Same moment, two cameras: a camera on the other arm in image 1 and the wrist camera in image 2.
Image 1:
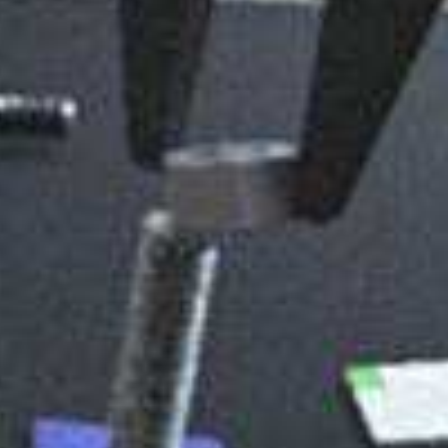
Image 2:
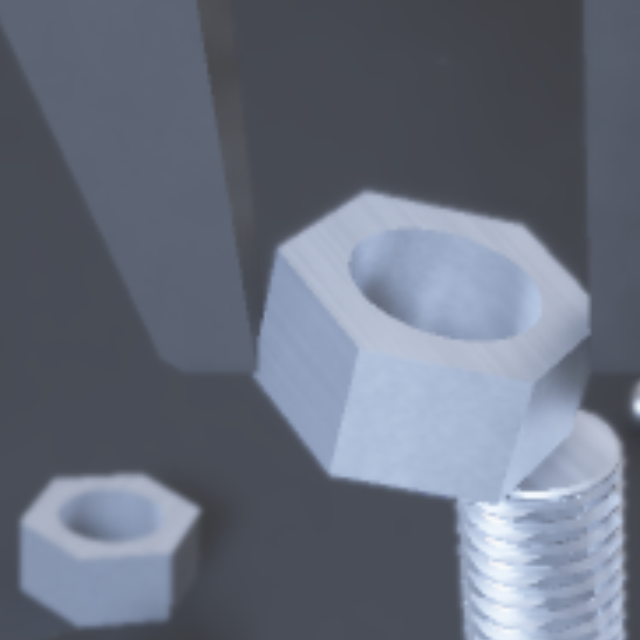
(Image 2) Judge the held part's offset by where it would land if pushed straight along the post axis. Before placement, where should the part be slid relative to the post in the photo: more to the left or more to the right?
It should be slid more to the right.
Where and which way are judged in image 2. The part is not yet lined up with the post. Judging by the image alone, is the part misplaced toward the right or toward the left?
Toward the left
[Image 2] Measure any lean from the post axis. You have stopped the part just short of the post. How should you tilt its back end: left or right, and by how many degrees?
Left, 16°
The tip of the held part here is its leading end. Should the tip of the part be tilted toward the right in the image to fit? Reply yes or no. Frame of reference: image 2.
yes
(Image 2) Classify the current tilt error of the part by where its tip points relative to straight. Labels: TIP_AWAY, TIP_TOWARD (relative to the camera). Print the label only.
TIP_AWAY
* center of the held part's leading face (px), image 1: (233, 220)
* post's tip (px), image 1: (181, 224)
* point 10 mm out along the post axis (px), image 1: (194, 149)
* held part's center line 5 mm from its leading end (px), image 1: (230, 181)
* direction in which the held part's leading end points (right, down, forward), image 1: [0.07, 0.99, 0.13]
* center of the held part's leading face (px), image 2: (412, 408)
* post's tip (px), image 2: (538, 446)
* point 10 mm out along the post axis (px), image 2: (532, 293)
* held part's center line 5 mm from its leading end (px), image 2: (432, 336)
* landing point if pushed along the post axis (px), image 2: (415, 446)
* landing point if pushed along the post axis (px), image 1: (229, 240)
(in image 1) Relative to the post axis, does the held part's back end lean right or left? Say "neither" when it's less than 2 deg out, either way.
left
